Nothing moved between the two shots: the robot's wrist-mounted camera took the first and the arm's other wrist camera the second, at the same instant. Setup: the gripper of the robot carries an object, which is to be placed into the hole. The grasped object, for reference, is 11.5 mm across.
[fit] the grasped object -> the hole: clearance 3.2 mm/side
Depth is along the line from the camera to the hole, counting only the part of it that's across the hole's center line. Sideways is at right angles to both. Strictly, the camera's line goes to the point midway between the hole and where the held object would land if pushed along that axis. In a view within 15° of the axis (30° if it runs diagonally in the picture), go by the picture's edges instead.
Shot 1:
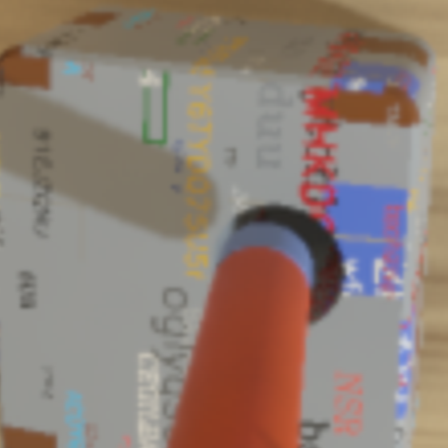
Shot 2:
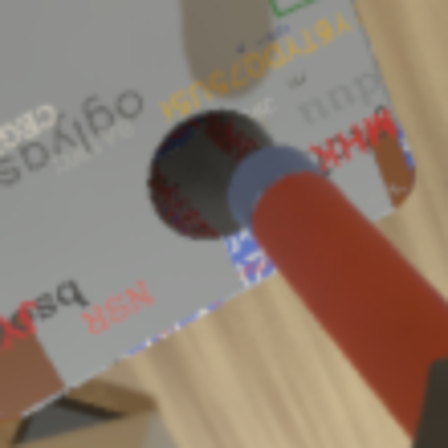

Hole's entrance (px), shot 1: (278, 268)
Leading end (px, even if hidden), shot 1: (265, 264)
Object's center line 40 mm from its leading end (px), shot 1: (238, 414)
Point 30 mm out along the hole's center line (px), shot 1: (232, 359)
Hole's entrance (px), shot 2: (214, 175)
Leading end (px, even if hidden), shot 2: (270, 185)
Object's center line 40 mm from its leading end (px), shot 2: (413, 350)
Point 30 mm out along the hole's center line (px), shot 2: (293, 257)
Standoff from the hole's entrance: 10 mm
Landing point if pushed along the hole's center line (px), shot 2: (244, 160)
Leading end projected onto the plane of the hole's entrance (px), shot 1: (279, 237)
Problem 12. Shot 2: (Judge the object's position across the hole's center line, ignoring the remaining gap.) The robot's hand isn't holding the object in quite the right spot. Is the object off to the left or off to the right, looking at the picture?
It's off to the right.
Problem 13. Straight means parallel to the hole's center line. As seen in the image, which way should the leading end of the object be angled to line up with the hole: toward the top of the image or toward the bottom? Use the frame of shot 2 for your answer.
bottom
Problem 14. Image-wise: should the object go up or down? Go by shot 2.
Down
